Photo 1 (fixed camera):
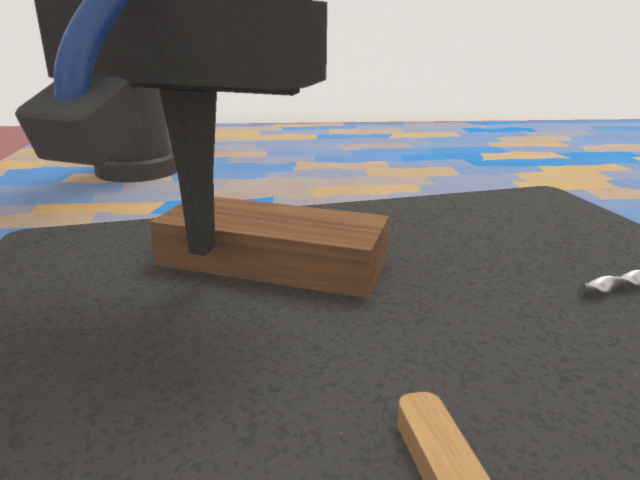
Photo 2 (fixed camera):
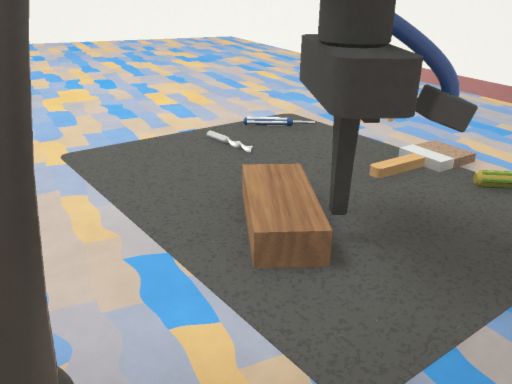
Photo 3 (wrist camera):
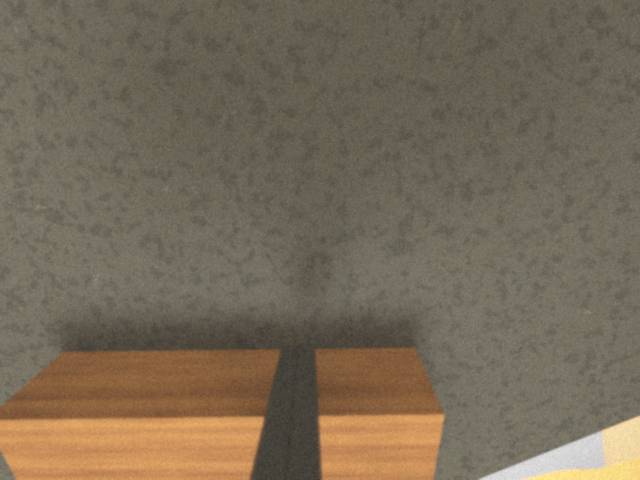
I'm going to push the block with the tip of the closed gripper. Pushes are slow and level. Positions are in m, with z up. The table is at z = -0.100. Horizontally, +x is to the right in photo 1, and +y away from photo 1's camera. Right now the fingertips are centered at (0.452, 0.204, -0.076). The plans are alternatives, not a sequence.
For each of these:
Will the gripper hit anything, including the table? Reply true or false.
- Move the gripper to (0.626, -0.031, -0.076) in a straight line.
false
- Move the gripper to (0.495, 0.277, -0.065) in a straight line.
true
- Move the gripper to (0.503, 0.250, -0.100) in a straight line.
true
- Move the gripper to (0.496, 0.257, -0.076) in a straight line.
true
